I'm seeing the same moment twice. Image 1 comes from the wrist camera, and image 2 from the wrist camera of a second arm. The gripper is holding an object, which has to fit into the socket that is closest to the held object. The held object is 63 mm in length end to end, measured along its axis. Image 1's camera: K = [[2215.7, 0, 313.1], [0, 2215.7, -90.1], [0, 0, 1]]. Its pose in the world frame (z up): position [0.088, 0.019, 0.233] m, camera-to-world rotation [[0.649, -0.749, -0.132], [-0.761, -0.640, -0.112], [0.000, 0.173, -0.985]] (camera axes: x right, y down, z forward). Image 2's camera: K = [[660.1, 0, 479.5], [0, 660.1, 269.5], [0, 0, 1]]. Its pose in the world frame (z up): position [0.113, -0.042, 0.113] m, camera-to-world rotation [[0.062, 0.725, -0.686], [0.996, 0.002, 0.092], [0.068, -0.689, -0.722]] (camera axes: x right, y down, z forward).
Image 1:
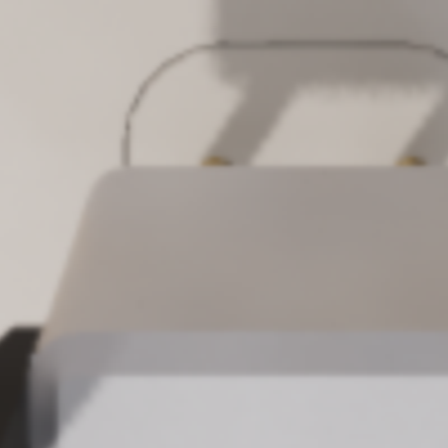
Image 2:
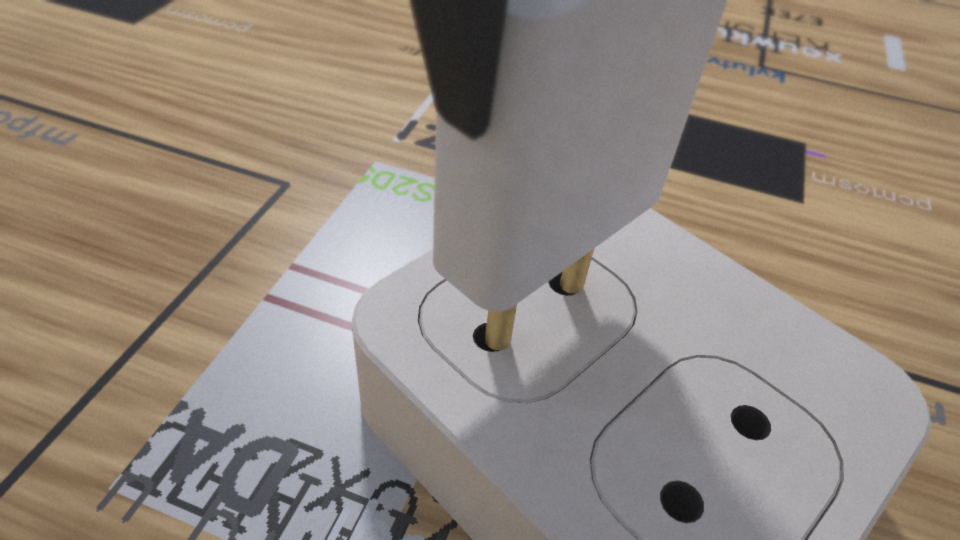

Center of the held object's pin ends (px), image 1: (313, 177)
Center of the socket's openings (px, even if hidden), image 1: (314, 191)
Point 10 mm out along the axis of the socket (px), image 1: (314, 223)
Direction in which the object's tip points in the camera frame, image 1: [0.00, -0.17, 0.98]
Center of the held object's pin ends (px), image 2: (536, 312)
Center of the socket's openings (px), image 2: (529, 308)
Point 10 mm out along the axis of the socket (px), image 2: (537, 269)
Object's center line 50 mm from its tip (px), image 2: (590, 43)
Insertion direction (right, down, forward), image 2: [-0.07, 0.69, 0.72]
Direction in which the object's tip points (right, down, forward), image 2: [-0.07, 0.69, 0.72]
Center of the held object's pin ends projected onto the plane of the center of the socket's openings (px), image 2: (536, 313)
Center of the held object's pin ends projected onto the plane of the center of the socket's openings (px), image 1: (313, 176)
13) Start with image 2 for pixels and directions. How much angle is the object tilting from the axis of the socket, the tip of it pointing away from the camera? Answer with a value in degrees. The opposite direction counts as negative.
0
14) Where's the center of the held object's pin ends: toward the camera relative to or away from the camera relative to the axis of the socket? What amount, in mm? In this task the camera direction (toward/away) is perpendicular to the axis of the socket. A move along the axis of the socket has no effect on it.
Toward, 0.7 mm
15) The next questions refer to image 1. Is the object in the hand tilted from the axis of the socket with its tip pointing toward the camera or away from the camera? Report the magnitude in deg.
0°
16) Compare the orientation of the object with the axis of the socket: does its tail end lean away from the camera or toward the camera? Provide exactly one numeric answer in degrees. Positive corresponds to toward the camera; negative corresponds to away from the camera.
0
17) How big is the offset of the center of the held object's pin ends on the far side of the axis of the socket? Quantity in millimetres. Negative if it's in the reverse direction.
-1.4
